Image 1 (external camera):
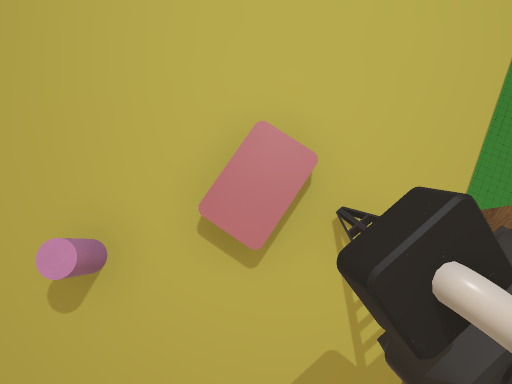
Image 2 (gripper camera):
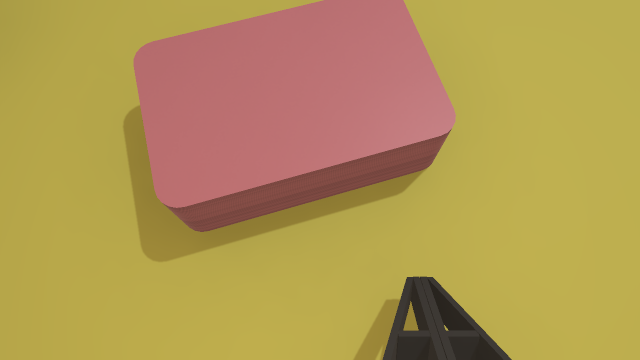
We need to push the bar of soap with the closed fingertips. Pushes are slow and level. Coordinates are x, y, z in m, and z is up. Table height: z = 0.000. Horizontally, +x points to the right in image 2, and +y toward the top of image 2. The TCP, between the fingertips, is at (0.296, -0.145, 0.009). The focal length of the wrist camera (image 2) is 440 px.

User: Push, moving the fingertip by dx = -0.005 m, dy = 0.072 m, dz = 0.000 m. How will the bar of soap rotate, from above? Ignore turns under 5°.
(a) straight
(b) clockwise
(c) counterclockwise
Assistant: c
